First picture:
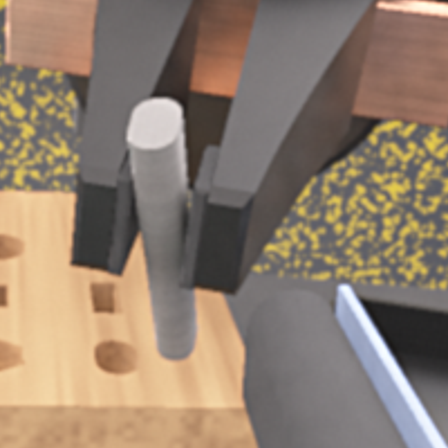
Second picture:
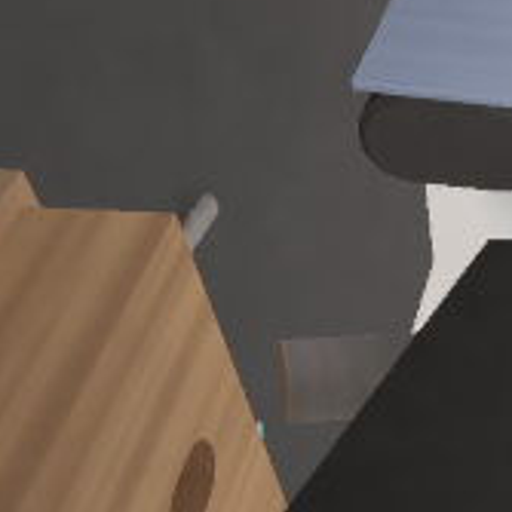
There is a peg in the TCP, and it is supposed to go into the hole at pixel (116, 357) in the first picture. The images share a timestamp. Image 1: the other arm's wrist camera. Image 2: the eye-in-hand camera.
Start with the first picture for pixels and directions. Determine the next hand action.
Swing the peg's rear end 8.8° right and 22.6° away from the camera, pivoting on its tip. Turn it 16.9° counterclockwise, as seen from its rear end. Shift the peg 9.4 mm left and 5.4 mm away from the camera. Then slide it straight in.
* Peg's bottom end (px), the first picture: (177, 337)
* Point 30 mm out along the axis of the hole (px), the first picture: (131, 188)
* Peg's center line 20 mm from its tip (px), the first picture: (168, 251)
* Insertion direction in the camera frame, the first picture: [-0.05, 0.87, 0.49]
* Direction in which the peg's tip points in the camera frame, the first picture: [0.16, 0.63, 0.76]
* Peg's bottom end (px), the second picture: (283, 381)
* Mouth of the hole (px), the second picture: (193, 491)
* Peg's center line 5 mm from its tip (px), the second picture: (338, 377)
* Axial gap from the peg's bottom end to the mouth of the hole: 8.3 mm
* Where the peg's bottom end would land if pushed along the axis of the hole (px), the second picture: (194, 377)
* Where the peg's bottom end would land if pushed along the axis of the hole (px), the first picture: (171, 381)
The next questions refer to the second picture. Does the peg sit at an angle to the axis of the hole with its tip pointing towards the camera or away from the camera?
Towards
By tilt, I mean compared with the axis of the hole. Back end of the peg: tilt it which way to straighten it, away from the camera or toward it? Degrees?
Toward the camera, 22.6°
